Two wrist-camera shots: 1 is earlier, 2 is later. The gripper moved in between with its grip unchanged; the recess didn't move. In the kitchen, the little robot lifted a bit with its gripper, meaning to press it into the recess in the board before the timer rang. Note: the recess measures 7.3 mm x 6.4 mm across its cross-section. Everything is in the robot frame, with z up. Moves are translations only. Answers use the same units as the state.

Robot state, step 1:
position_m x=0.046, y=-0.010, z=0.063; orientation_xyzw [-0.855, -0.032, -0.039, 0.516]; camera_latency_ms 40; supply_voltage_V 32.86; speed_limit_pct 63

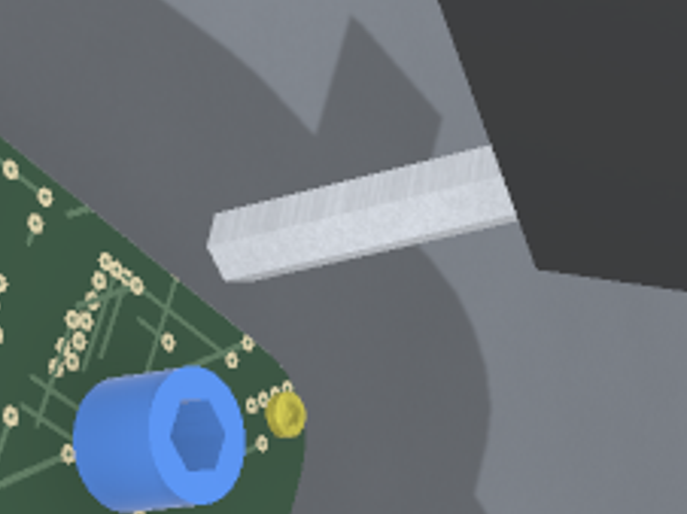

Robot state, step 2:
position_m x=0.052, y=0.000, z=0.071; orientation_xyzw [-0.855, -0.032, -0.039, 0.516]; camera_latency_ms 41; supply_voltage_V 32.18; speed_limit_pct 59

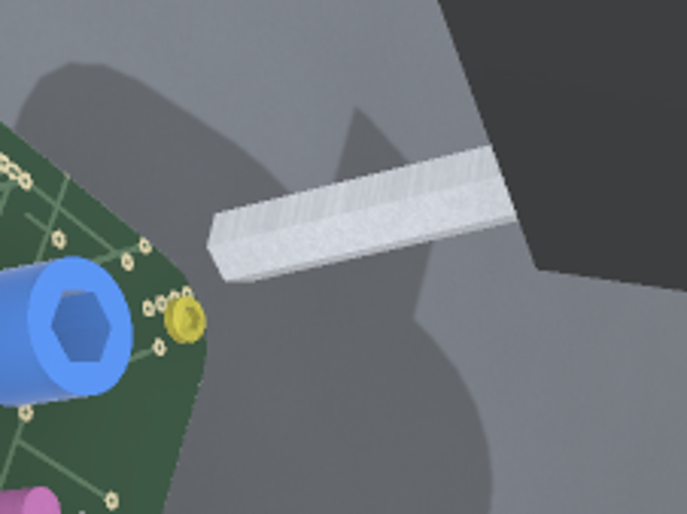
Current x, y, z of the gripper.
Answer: x=0.052, y=0.000, z=0.071

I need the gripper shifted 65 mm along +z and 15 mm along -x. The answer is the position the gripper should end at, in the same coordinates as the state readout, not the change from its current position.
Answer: x=0.037, y=0.000, z=0.136

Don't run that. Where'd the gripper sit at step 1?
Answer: x=0.046, y=-0.010, z=0.063
